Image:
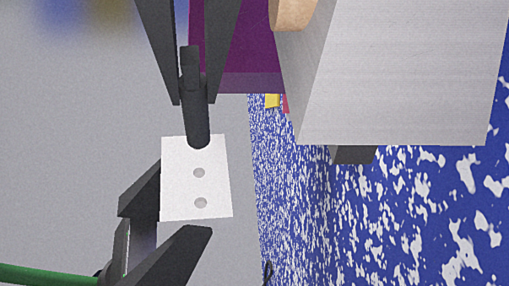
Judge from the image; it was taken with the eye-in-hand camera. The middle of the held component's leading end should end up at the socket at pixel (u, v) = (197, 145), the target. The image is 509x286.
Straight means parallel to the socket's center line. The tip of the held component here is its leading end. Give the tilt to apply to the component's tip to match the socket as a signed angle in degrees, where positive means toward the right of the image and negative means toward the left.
-2.4°

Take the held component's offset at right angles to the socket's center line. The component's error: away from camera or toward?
Toward the camera.

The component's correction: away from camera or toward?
Away from the camera.
